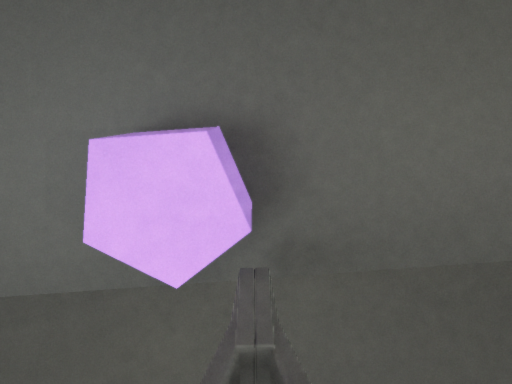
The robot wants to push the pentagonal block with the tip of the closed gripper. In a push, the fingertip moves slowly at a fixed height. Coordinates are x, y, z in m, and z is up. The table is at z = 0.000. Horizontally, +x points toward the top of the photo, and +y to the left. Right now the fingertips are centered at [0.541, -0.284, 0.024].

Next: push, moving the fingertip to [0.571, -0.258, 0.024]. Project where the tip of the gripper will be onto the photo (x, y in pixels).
[198, 231]

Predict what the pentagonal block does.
It slides along with almost no turn.
